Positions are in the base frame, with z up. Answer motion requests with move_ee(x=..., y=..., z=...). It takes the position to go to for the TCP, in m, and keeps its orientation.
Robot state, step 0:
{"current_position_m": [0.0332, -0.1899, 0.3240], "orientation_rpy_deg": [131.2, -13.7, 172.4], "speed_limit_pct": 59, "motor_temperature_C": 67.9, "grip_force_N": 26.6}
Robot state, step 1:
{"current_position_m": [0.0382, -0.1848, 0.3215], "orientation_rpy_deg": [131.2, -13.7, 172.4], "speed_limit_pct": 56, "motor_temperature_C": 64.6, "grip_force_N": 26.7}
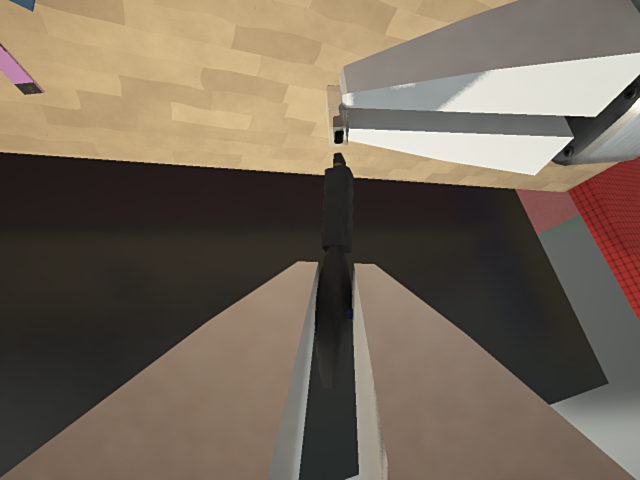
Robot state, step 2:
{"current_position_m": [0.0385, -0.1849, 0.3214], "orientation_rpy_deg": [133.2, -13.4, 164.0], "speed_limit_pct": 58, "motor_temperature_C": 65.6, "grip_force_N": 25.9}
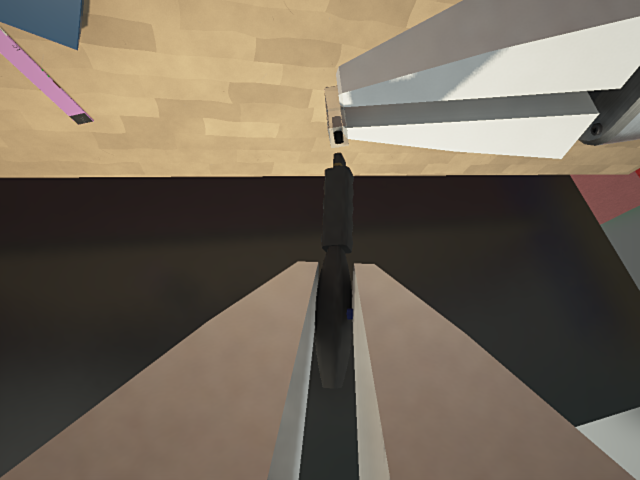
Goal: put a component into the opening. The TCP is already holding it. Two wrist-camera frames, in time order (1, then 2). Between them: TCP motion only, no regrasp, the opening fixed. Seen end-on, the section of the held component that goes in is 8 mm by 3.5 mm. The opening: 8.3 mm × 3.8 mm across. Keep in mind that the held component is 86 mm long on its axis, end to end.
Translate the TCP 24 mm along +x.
move_ee(x=0.0625, y=-0.1849, z=0.3214)
